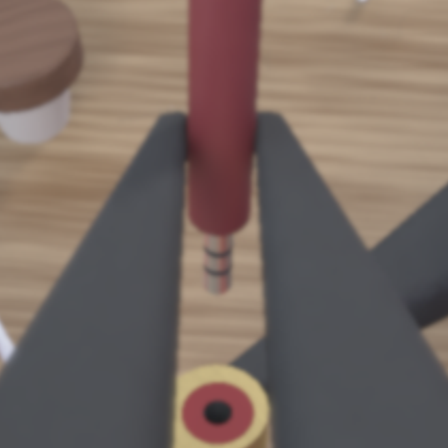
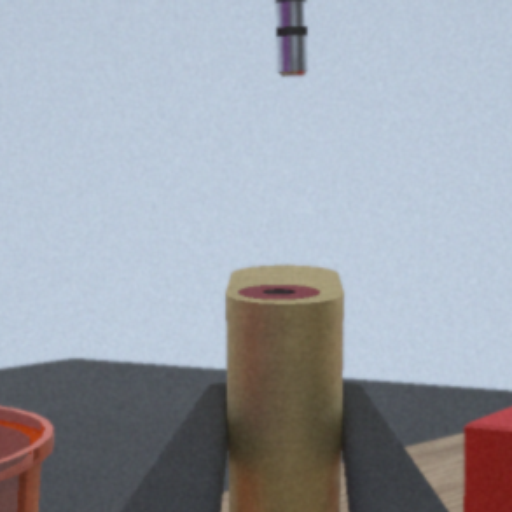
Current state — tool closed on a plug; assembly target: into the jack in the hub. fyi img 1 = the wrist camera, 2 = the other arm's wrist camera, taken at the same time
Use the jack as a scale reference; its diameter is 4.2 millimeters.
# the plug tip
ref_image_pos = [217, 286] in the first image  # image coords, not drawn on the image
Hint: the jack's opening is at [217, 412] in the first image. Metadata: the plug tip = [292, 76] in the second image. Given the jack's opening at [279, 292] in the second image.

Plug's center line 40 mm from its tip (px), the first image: [223, 42]
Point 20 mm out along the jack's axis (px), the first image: [216, 323]
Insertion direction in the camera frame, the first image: [-0.01, 0.71, 0.71]
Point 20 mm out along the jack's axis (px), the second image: [278, 121]
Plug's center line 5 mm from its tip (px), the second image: [291, 29]
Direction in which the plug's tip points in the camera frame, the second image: [0.03, 0.95, 0.31]
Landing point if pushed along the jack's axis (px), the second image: [292, 294]
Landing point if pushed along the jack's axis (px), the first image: [218, 400]
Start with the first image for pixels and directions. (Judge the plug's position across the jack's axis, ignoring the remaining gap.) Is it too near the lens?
No
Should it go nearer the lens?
Yes
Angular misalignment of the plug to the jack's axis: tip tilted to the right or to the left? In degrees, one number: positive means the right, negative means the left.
-1
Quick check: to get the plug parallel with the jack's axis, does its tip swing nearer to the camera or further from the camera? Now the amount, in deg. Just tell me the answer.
Nearer, 1 degree
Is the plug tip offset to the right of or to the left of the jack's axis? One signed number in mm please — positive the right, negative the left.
0
